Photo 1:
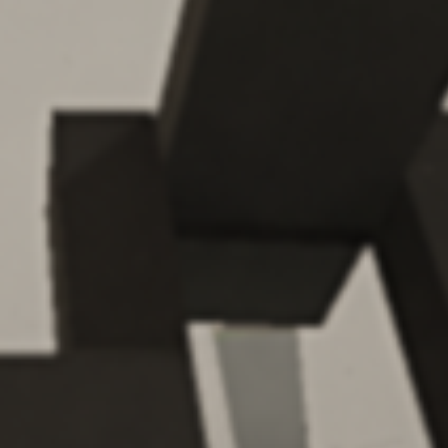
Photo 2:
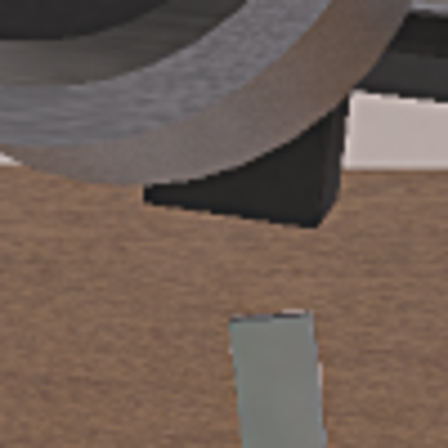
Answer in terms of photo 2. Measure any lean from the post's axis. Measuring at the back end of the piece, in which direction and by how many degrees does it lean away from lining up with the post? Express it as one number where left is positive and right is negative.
-11.8°
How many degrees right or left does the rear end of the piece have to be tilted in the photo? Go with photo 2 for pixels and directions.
11.8° left.
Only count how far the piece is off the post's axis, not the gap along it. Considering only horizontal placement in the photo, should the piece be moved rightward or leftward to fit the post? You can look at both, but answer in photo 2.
It should be moved rightward.
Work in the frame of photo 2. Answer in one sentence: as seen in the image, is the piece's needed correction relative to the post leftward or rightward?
Its needed correction is rightward.
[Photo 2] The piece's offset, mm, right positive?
-2.3 mm
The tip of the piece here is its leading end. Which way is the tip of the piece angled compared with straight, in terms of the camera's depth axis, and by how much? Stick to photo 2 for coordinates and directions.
Away from the camera, 6.9°
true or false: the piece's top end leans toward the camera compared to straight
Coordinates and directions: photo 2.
true
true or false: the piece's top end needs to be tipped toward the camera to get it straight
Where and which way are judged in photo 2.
false
